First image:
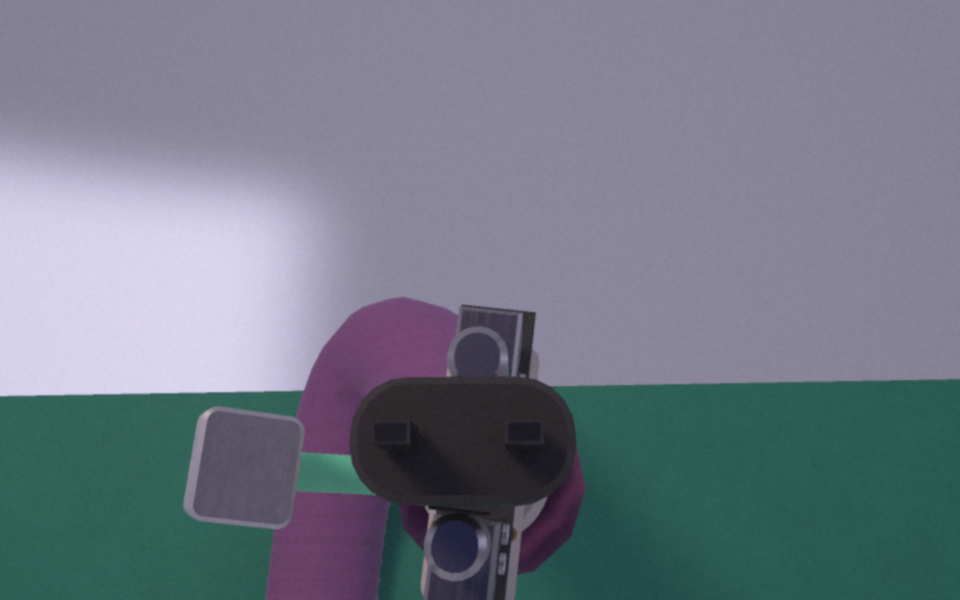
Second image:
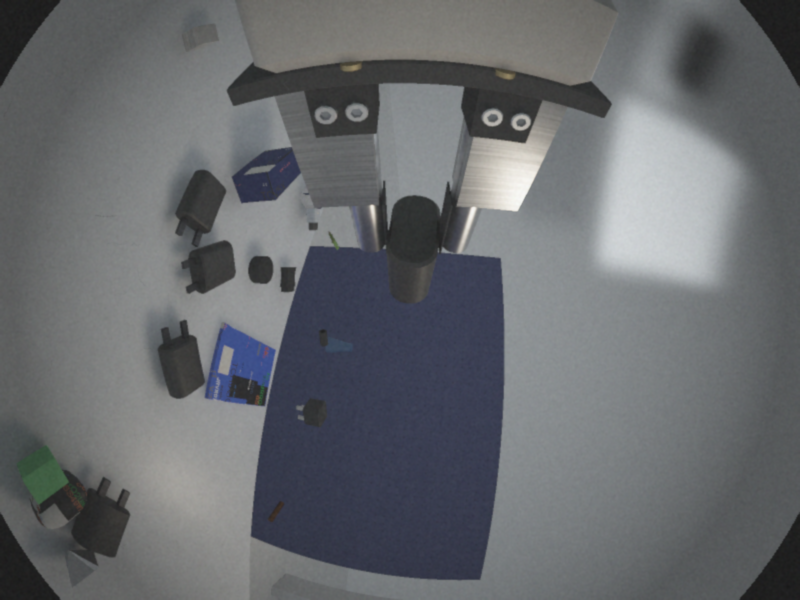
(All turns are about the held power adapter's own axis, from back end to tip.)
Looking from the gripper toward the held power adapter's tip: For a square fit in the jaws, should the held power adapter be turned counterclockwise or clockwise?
counterclockwise
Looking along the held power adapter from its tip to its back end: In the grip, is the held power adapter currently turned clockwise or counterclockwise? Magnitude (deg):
7 degrees counterclockwise
